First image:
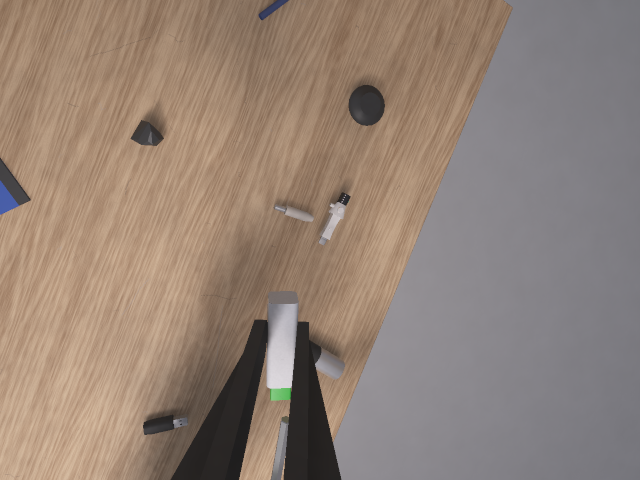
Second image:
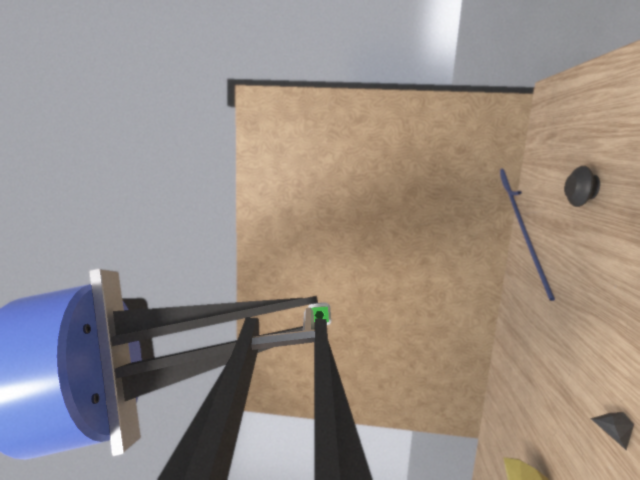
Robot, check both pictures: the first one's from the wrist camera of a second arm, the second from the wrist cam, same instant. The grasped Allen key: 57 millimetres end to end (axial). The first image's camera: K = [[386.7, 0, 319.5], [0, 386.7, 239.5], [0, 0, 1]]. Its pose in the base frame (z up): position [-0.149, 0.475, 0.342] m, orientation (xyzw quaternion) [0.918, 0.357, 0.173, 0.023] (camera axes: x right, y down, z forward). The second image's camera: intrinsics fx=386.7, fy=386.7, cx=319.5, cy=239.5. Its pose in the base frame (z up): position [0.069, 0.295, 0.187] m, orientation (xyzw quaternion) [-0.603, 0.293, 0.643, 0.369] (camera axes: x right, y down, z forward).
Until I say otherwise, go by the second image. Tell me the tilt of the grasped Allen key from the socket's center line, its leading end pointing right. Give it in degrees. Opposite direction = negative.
-1
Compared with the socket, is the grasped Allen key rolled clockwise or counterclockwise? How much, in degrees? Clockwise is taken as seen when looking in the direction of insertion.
3° counterclockwise
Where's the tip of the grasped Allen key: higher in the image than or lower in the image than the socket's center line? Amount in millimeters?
2.0 mm higher
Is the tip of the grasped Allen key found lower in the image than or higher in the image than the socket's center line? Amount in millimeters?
2.0 mm higher
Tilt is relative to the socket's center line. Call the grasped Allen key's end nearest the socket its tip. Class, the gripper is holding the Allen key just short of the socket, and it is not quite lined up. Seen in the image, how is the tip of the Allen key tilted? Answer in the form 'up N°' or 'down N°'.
up 7°
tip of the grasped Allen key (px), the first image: (286, 419)
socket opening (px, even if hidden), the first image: (280, 393)
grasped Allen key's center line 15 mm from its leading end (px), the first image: (280, 450)
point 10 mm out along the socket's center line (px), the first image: (279, 414)
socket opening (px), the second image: (319, 315)
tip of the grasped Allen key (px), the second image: (308, 311)
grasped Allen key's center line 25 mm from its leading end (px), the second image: (308, 320)
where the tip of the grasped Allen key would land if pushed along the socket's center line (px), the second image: (309, 310)
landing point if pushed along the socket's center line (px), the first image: (287, 401)
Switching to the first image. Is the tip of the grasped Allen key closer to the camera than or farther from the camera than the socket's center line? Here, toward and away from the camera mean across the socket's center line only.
closer
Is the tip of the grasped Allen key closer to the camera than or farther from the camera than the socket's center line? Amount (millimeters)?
5.0 mm closer
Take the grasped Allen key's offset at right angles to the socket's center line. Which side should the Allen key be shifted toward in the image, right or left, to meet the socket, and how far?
Left, 2.8 mm
